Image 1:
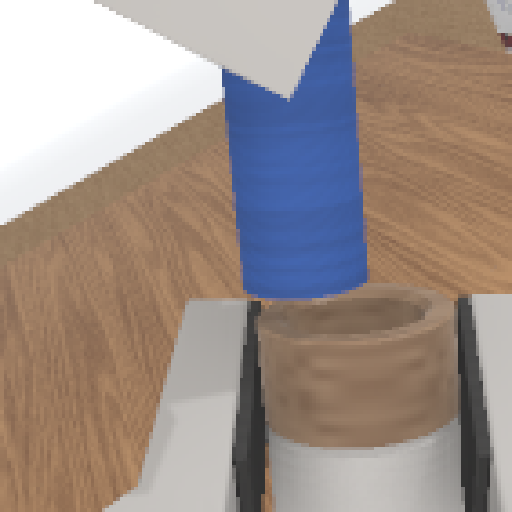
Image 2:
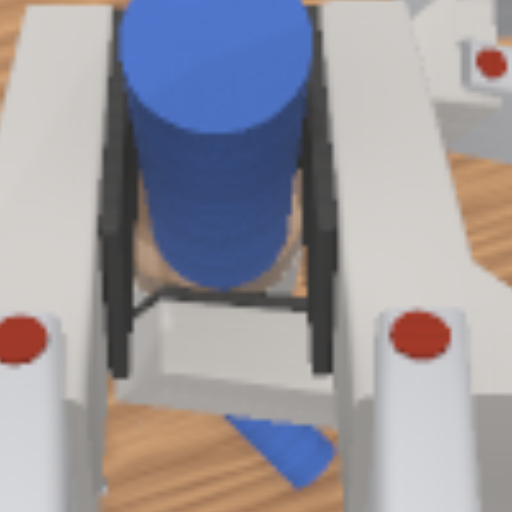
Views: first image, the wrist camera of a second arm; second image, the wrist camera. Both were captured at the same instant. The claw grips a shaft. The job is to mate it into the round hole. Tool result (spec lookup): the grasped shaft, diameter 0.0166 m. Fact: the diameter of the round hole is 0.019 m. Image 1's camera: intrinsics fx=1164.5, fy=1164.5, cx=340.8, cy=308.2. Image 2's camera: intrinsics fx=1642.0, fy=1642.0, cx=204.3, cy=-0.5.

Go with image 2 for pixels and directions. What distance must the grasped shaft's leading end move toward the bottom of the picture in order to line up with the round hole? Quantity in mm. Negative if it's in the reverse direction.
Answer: -6.2

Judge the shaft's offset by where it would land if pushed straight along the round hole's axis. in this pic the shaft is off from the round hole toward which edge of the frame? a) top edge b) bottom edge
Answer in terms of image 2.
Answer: b

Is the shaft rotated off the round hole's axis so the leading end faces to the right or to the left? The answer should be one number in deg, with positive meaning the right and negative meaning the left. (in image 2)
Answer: 0
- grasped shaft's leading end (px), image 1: (305, 281)
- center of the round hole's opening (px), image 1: (355, 310)
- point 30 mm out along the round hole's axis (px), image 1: (338, 86)
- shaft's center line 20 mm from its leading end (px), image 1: (292, 131)
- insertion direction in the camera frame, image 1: [0.07, 0.95, 0.29]
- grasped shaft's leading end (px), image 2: (220, 220)
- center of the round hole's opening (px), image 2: (203, 181)
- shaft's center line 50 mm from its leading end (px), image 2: (216, 83)
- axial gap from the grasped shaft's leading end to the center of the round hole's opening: 5.0 mm
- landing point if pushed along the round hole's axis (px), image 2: (220, 230)
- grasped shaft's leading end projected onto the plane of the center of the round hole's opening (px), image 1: (308, 317)

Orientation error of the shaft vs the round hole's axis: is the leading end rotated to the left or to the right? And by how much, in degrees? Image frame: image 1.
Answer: 0°
